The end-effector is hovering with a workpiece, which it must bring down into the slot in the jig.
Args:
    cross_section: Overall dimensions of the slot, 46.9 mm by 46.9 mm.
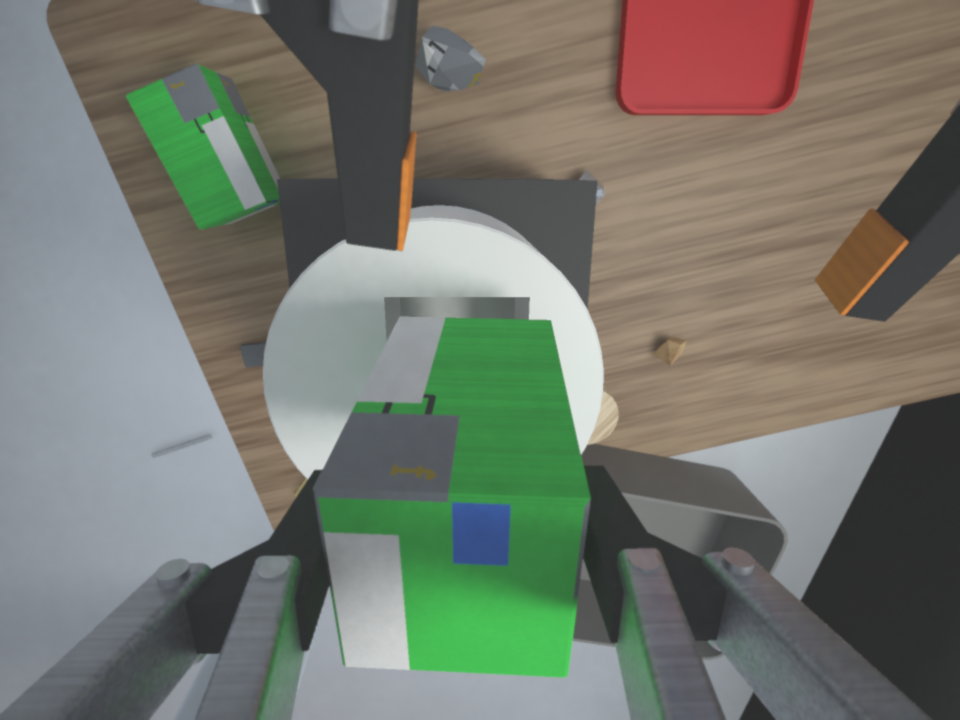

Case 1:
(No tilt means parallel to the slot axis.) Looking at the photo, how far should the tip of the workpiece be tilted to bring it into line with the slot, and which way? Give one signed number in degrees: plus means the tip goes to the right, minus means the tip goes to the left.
-5°

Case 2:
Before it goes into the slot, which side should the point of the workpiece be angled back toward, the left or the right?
It should be angled back toward the left.

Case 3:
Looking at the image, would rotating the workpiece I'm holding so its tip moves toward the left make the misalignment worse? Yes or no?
No

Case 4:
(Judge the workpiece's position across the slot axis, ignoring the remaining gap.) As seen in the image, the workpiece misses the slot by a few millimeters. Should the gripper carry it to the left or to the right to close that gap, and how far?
To the left, 5 mm

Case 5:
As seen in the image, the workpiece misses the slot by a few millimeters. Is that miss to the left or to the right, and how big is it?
To the right, 5 mm

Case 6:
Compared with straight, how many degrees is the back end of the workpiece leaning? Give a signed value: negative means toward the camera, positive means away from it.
+6°
